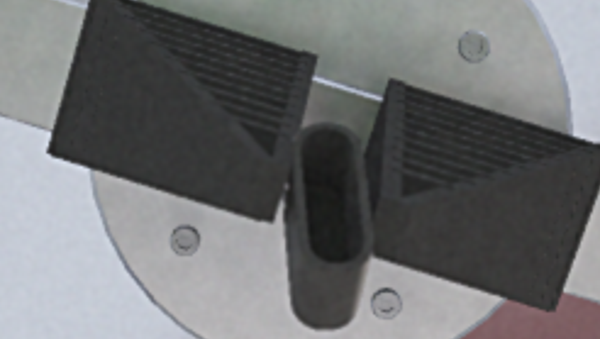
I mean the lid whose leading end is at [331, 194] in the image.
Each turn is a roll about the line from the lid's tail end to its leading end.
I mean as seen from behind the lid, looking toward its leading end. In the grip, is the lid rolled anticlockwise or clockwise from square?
clockwise
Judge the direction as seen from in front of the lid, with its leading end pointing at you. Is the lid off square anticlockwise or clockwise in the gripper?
anticlockwise
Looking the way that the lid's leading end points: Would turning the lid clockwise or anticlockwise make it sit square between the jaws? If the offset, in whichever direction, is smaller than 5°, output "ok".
anticlockwise
